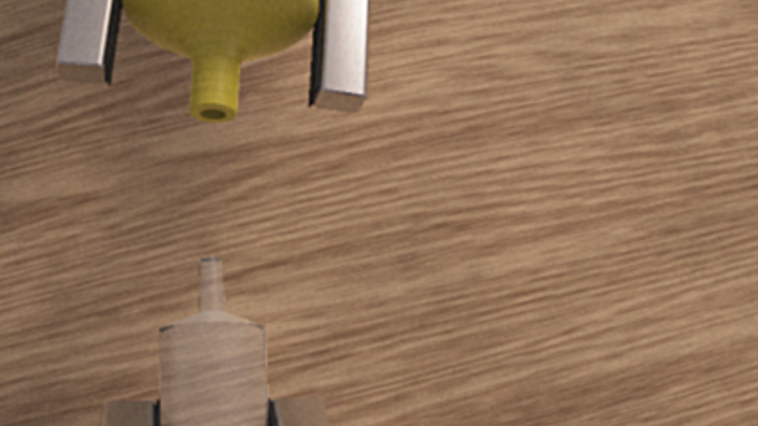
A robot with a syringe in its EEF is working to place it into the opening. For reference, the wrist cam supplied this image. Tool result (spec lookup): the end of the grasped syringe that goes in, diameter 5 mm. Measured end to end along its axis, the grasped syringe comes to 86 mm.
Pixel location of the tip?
[210, 259]
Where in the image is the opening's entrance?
[213, 114]
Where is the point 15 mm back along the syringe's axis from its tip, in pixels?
[212, 340]
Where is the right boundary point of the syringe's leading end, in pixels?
[221, 259]
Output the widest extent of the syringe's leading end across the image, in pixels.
22
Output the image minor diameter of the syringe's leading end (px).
5
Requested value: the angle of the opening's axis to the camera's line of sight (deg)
67
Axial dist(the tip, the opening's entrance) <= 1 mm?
No
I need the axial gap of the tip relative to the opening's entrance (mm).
30.5
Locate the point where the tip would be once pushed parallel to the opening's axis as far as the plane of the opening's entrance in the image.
[220, 107]
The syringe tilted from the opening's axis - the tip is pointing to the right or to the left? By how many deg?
5° left
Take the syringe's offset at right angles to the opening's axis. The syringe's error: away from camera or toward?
Toward the camera.
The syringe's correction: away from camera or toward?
Away from the camera.
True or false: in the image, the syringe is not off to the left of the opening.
True
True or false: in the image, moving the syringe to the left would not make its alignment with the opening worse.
True
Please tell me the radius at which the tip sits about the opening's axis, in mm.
3.9
